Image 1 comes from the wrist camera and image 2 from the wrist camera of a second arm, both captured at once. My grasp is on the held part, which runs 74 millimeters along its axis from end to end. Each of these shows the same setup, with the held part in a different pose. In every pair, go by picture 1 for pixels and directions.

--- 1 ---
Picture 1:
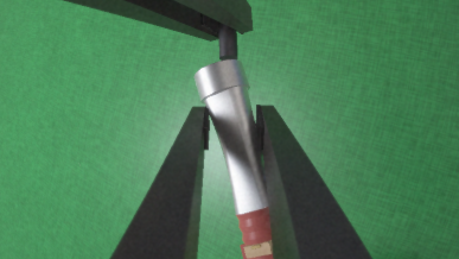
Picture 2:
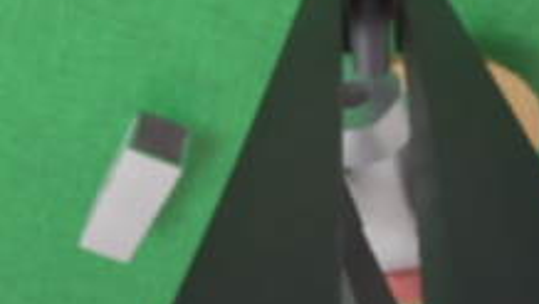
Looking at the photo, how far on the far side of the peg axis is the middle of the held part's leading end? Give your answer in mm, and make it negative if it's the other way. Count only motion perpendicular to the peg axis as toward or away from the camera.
0.0
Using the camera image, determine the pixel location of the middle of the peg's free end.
(228, 58)
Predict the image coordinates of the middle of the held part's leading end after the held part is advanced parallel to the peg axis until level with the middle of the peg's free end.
(217, 58)
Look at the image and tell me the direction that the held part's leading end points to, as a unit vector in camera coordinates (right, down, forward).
[-0.24, -0.92, 0.31]

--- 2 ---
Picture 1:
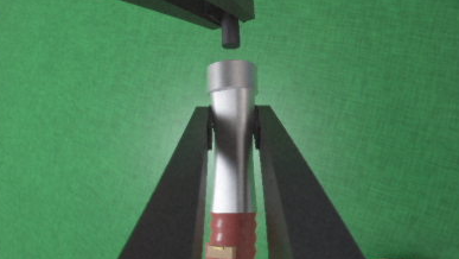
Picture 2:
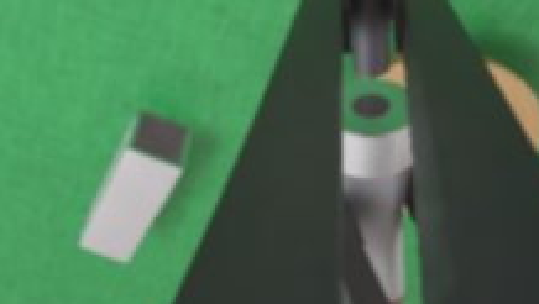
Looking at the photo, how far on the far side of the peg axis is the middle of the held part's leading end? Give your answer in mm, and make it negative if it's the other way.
0.0
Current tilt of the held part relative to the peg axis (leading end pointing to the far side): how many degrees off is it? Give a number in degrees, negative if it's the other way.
0
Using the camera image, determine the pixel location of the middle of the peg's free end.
(231, 46)
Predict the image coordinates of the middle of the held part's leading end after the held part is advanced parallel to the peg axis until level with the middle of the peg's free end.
(231, 46)
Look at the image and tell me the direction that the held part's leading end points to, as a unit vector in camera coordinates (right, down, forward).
[0.03, -0.96, 0.29]

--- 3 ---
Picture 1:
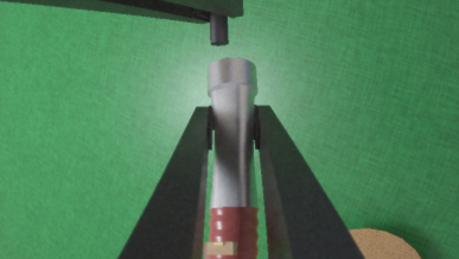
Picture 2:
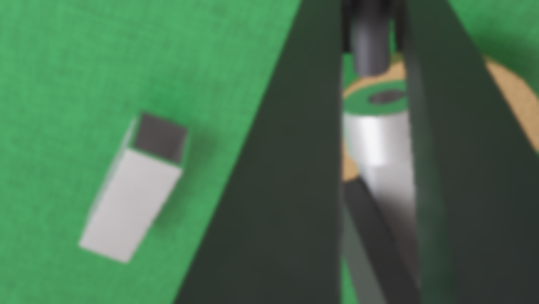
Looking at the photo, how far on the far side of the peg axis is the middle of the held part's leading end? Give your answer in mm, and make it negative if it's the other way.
1.8
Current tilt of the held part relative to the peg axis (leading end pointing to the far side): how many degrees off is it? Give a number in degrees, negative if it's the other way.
17
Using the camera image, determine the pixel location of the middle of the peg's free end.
(219, 43)
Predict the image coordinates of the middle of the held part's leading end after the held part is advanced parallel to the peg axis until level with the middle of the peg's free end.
(230, 44)
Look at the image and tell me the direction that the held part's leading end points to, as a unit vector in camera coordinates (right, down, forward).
[0.05, -0.90, 0.42]

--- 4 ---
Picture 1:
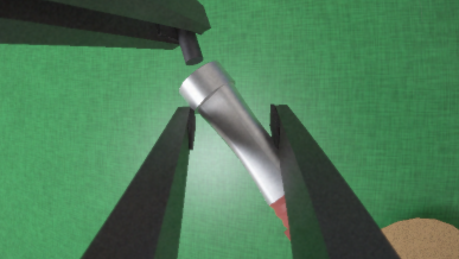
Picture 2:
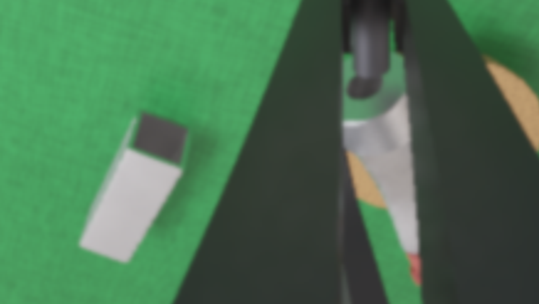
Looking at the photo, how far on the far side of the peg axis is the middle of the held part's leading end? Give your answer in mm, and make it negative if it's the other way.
2.6
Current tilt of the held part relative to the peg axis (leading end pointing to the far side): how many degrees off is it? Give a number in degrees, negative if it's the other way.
0
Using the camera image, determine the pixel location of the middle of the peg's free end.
(194, 61)
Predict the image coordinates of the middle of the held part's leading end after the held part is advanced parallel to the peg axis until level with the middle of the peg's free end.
(195, 63)
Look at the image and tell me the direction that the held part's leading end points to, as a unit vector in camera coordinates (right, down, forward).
[-0.56, -0.75, 0.35]
